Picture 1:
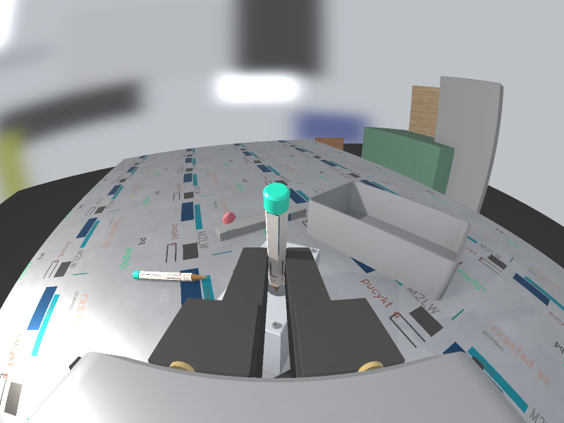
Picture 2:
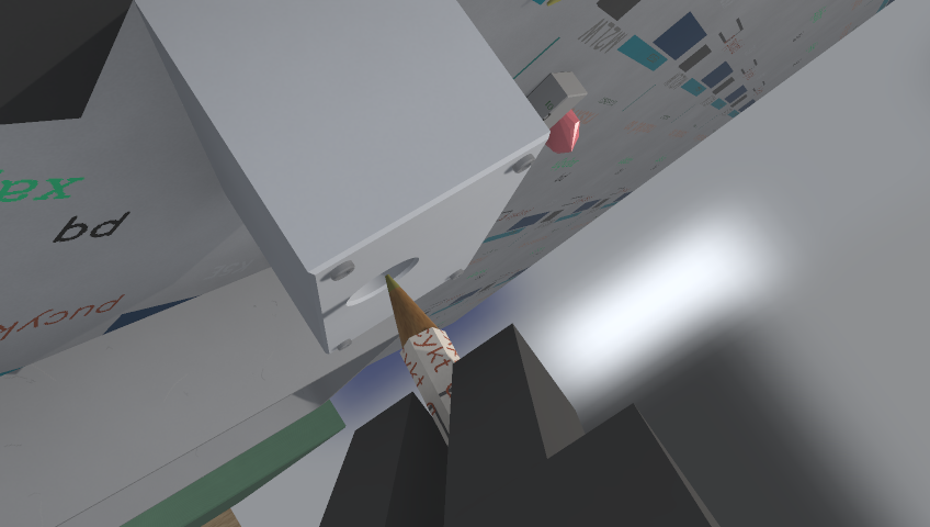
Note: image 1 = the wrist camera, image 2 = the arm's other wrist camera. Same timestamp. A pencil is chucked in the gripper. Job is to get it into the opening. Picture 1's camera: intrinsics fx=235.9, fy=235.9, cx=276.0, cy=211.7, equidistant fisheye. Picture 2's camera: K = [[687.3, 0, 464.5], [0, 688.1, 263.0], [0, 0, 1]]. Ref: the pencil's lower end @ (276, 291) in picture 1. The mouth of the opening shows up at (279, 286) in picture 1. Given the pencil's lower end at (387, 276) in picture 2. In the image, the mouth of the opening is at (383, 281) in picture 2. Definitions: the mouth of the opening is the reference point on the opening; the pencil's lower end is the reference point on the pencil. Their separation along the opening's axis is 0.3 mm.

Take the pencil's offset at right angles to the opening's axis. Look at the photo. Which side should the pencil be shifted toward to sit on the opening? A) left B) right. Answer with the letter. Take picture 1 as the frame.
B
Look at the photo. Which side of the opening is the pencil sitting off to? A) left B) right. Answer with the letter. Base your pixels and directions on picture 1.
A
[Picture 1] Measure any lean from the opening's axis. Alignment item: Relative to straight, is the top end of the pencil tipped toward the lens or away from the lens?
The top end is tipped 21° toward the lens.
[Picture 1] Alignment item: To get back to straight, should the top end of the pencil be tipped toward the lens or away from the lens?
The top end should be tipped 21° away from the lens.
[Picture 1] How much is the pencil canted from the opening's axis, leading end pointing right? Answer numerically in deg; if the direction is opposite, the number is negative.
0
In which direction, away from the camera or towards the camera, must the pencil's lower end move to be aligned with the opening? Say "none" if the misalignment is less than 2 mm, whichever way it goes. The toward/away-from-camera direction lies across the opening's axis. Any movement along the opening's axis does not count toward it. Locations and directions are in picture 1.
Away
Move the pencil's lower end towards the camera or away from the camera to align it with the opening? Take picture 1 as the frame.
Away
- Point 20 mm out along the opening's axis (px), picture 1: (280, 265)
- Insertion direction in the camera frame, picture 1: [0.00, 0.89, 0.45]
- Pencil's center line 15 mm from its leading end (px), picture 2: (417, 331)
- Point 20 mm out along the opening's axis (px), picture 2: (432, 357)
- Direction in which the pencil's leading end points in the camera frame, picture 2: [-0.46, -0.75, 0.48]
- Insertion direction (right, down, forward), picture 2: [-0.56, -0.82, 0.13]
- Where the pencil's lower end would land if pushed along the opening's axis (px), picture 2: (386, 274)
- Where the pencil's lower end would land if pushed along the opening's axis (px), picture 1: (276, 291)
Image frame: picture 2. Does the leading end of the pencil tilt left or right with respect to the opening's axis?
Right
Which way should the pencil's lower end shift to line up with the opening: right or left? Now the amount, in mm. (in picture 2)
1.4 mm left
